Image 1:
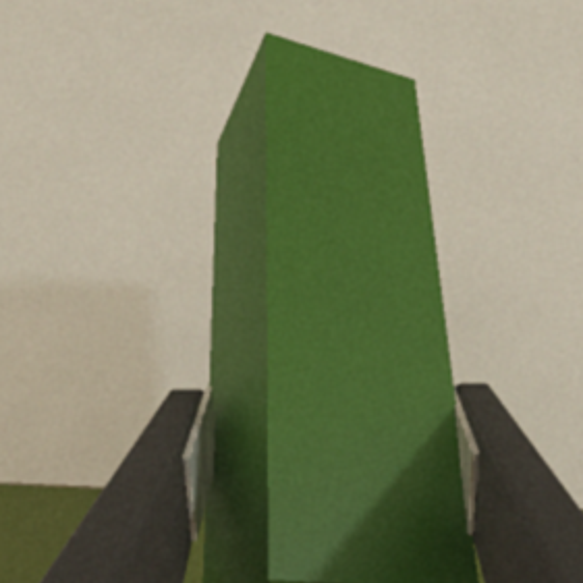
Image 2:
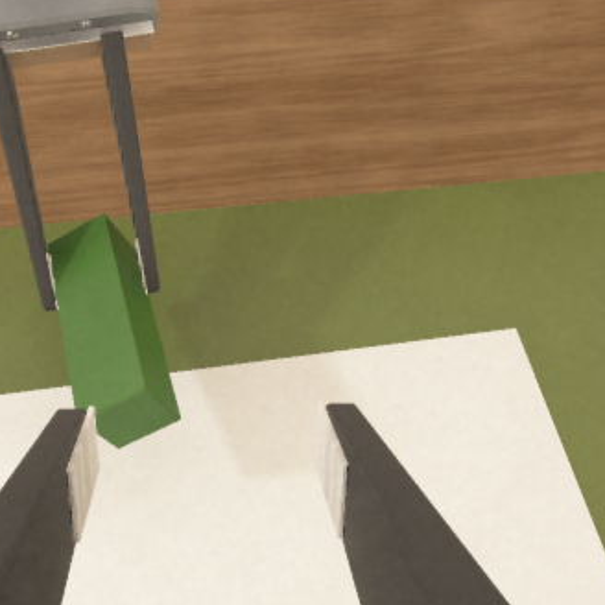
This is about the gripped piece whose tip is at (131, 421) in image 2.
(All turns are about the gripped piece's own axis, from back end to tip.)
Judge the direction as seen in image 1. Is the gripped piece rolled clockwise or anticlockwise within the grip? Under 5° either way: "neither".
Clockwise

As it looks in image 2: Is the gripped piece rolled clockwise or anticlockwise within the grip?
Anticlockwise

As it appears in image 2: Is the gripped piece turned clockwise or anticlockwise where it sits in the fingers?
Anticlockwise
